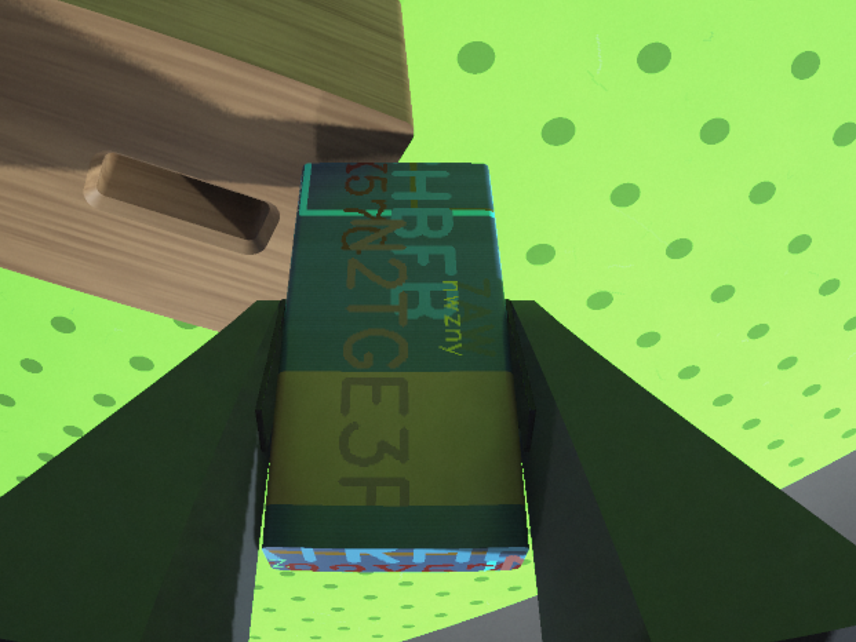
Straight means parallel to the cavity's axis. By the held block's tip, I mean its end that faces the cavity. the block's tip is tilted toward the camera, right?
yes

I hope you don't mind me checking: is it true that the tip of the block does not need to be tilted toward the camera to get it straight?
Yes

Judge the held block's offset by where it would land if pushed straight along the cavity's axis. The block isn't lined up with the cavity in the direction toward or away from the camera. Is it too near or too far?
Too near

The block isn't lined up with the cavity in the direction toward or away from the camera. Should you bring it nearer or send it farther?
Farther

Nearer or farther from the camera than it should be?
nearer

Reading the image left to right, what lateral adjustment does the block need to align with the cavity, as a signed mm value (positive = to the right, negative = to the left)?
-37.0 mm

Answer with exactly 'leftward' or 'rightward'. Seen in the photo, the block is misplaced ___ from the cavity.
rightward

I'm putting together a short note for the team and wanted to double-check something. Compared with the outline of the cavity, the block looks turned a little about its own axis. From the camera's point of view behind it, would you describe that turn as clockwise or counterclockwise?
Counterclockwise

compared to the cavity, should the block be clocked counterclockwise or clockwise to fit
clockwise

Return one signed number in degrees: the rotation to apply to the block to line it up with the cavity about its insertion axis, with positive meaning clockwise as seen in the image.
26
